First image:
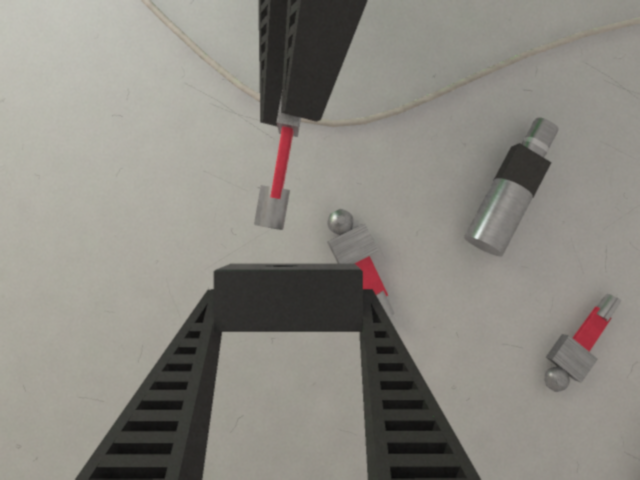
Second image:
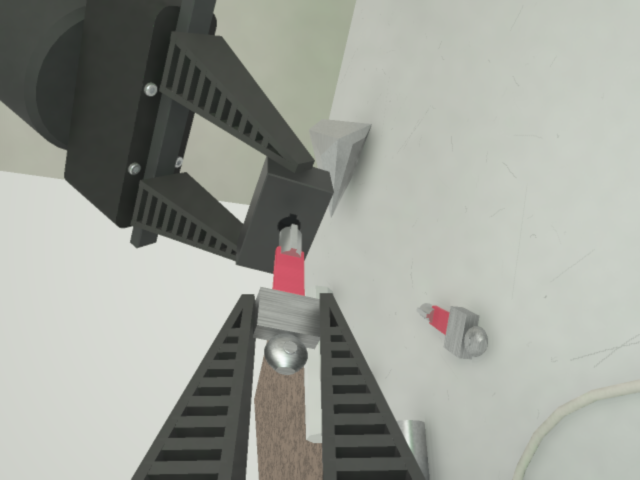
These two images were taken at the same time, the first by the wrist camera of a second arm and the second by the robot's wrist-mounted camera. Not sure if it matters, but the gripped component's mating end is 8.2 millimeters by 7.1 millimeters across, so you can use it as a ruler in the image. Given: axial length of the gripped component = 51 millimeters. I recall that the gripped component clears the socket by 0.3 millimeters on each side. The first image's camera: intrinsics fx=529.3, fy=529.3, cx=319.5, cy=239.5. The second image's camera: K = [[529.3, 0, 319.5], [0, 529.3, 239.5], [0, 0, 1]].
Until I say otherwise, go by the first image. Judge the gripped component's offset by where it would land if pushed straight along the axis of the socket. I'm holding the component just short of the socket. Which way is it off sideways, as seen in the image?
Left.

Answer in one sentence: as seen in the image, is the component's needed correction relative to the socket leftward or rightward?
Its needed correction is rightward.

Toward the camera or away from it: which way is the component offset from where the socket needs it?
Toward

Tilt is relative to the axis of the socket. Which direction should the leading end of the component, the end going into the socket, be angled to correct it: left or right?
right

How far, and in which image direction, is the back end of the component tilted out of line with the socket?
10° to the right
